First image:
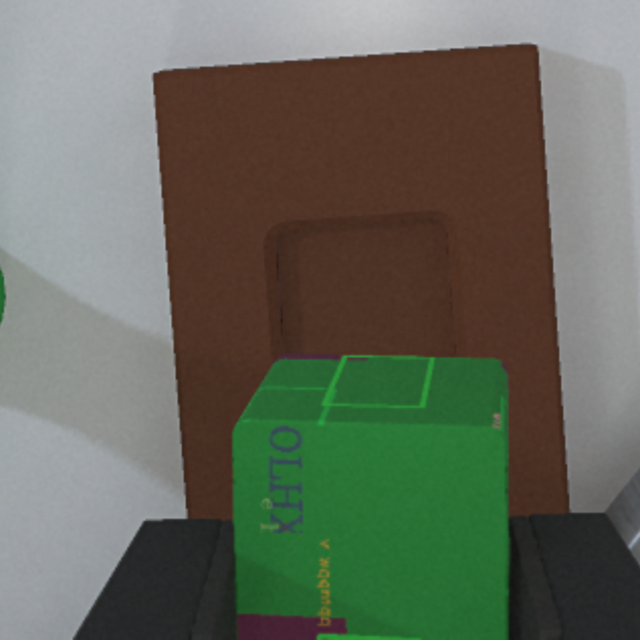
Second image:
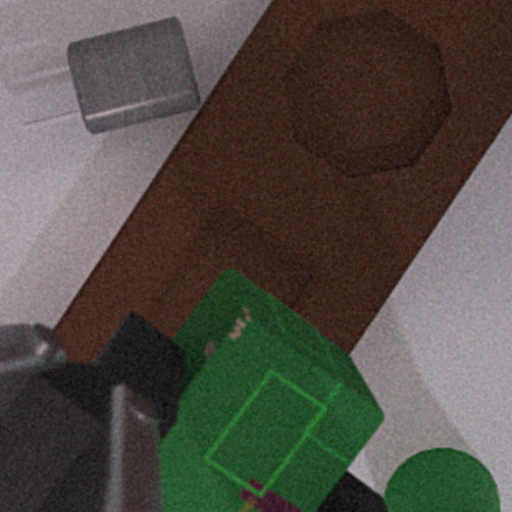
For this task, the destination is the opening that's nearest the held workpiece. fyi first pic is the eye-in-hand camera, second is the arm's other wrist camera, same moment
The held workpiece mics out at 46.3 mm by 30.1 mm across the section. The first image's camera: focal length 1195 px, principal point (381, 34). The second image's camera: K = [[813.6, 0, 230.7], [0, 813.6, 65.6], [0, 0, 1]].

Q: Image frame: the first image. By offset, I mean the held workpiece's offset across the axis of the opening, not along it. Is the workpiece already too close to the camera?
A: No
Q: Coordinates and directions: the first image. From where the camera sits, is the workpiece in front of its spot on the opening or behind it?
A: behind
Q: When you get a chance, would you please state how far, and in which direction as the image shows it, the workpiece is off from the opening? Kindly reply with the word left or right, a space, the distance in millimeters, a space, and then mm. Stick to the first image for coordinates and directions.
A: right 2.8 mm
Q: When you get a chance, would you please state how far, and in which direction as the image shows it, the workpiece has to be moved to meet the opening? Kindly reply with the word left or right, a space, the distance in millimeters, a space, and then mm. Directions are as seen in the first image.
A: left 2.8 mm
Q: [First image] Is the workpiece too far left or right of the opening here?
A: right
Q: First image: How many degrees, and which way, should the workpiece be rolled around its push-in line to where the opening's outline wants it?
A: 3° counterclockwise.
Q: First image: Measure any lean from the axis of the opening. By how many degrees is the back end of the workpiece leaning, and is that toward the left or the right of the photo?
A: 7°, toward the left.
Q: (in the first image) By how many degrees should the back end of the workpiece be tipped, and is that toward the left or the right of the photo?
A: 7°, toward the right.
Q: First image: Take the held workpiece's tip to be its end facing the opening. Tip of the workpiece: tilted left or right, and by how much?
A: Right by 7°
